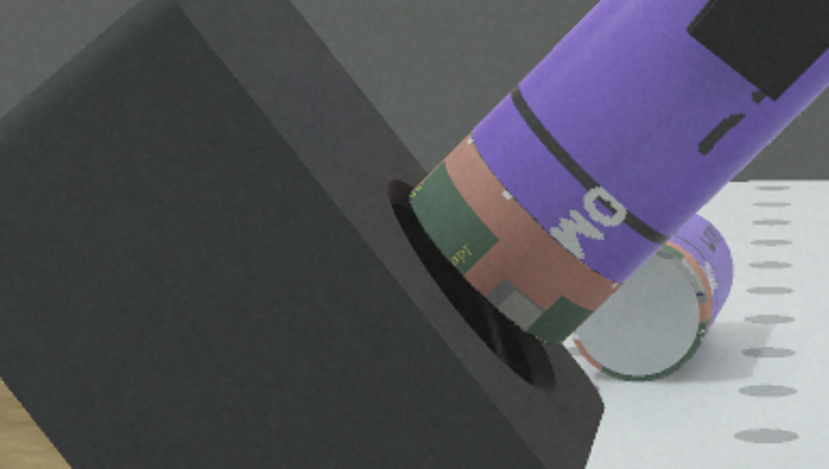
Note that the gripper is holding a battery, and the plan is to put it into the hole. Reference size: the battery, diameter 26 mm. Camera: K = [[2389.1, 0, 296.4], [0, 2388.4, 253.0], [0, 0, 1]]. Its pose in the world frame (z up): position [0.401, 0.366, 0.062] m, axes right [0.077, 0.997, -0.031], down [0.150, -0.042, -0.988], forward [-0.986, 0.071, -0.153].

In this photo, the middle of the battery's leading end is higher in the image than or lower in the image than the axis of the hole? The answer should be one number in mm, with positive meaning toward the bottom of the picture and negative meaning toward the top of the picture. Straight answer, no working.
-0.6

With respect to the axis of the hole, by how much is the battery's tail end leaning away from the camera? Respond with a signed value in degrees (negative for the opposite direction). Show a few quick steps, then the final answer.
If it were straight, the battery would be seen about 79° from end-on
It's seen about 78° from end-on
Its tail end leans 79 - 78 = 1° nearer to the camera, so its tip points further from the camera
Final answer: -1

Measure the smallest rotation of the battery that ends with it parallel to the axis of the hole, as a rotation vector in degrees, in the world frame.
[-7, 1, 1]

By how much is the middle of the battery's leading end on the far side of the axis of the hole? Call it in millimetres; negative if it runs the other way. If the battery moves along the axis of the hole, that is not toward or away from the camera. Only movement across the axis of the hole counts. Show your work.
Tip at (485, 269), hole at (472, 284)
Gap along the axis ≈ 1.6 mm
Pushed straight in, it lands at (475, 276)
Its miss has a component of 6.9 px further from the camera
Scale that way ≈ 1.65 px/mm
Offset = 6.9 / 1.65 = 4.2 mm
Final answer: 4.2

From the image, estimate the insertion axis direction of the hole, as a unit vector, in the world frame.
[-0.21, -0.76, -0.61]

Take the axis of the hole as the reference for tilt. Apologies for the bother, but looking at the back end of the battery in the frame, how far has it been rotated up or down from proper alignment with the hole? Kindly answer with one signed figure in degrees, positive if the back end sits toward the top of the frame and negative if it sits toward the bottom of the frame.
+7°

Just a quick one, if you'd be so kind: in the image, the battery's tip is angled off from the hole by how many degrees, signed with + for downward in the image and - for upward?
+7°

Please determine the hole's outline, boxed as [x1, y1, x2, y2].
[398, 192, 545, 378]

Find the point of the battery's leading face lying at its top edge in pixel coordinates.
(410, 193)

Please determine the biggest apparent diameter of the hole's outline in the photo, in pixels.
232 px

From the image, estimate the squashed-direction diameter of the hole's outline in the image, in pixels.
47 px

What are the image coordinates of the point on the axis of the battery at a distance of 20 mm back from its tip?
(601, 154)

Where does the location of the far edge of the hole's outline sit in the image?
(490, 271)
